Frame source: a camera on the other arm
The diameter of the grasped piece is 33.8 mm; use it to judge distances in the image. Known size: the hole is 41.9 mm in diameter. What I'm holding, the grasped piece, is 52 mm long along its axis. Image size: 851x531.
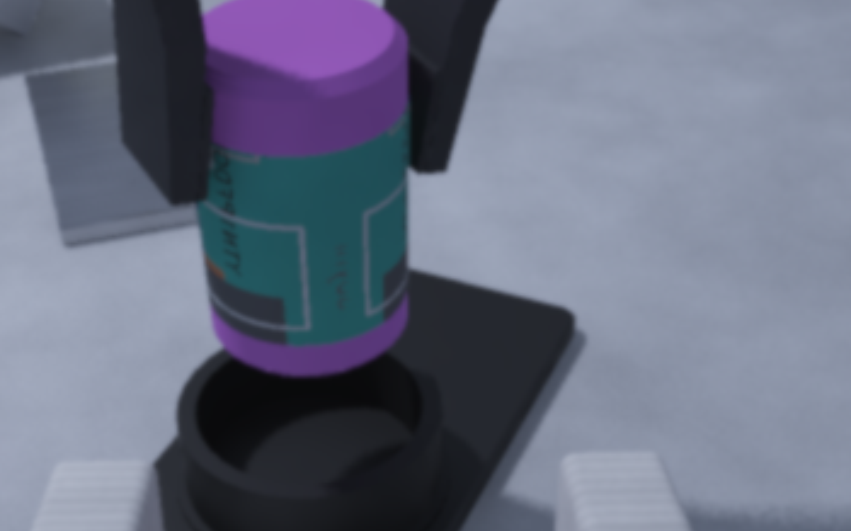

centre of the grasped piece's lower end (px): (310, 321)
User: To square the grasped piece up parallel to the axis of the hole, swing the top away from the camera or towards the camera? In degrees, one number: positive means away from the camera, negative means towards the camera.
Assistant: 0
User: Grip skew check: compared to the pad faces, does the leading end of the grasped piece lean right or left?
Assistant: right
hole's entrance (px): (308, 404)
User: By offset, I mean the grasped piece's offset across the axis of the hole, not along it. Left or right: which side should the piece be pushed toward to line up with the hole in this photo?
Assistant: left
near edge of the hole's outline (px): (313, 483)
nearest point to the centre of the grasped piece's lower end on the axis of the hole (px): (303, 324)
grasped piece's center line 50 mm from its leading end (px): (292, 42)
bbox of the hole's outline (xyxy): [195, 334, 423, 483]
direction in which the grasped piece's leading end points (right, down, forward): [0.03, 0.69, 0.72]
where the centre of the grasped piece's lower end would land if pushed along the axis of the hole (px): (315, 402)
